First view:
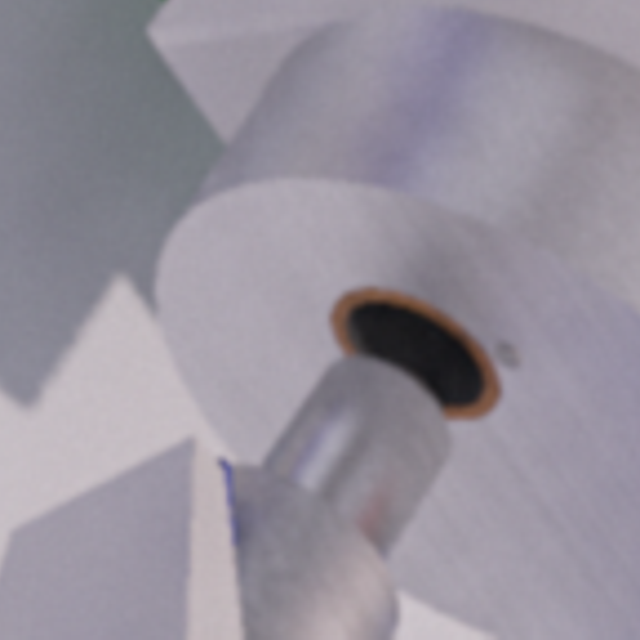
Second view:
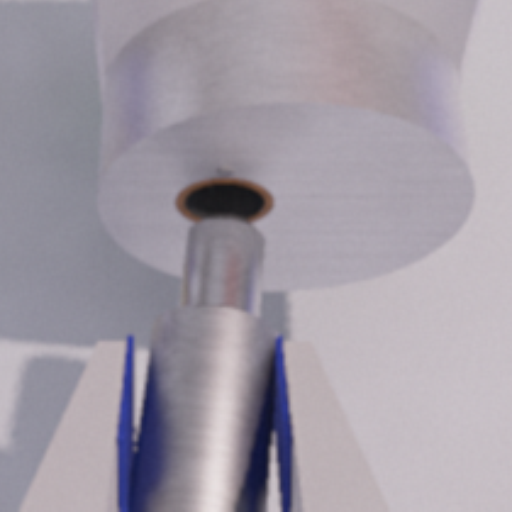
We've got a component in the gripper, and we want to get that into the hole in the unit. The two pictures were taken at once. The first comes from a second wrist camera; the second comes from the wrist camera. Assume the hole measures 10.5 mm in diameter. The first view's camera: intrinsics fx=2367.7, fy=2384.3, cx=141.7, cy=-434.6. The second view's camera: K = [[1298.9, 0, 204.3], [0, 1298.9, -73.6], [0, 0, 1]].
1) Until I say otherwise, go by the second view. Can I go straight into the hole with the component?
No. Tilt the component's rear end 6° right, pivoting on its tip. Then slide it straight in.

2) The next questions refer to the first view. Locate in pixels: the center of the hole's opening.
[414, 354]

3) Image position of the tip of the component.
[396, 399]

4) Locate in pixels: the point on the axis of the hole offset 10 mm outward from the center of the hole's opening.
[351, 475]

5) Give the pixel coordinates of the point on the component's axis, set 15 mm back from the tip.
[284, 571]

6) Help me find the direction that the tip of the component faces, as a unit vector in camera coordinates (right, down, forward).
[0.54, -0.46, 0.71]

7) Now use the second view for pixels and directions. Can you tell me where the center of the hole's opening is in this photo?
[224, 203]

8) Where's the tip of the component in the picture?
[227, 227]

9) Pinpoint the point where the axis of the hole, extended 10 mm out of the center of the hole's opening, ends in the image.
[225, 276]

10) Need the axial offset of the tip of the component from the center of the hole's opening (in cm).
0.35 cm

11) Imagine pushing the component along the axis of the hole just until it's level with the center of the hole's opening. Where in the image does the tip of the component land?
[227, 203]

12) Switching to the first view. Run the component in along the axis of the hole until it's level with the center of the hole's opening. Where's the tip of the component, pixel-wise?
[417, 358]
